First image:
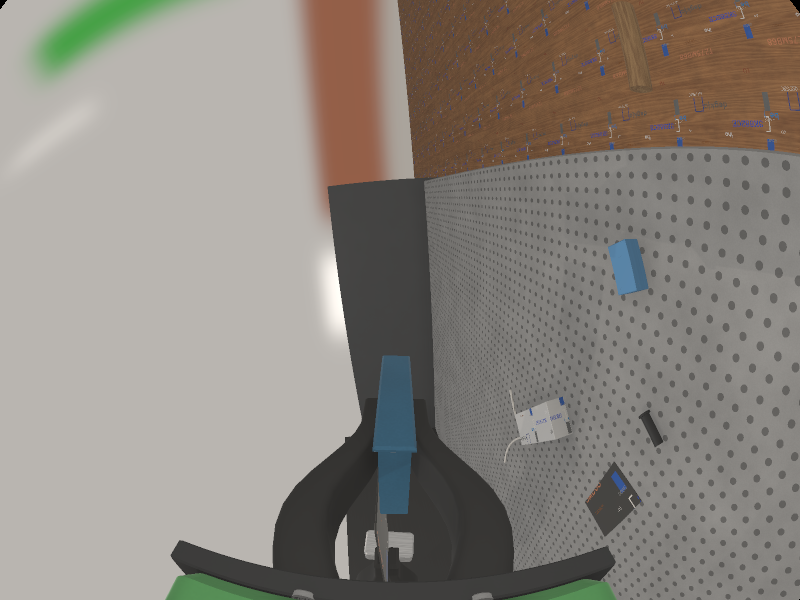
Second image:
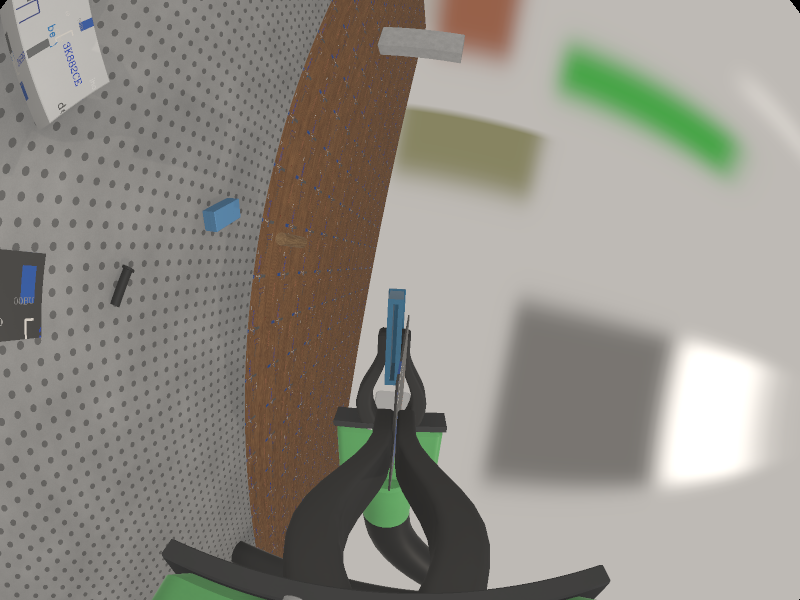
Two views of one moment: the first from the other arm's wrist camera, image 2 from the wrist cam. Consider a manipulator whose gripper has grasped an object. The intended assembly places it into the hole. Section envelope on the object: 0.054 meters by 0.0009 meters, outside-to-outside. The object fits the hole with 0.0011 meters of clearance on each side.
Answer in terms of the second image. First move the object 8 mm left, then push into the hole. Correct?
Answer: Not yet. Swing the object's tail end 3° right, pivoting on its tip. Then make that move, and guide it straight in.
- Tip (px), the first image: (377, 489)
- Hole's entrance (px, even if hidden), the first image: (394, 459)
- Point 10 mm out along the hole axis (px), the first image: (394, 473)
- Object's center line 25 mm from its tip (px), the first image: (381, 516)
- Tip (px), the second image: (405, 356)
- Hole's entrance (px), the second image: (393, 344)
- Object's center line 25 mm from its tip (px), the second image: (403, 374)
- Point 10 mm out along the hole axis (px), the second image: (393, 349)
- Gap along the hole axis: 23 mm
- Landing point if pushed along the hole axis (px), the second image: (405, 344)
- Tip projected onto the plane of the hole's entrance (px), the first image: (376, 458)
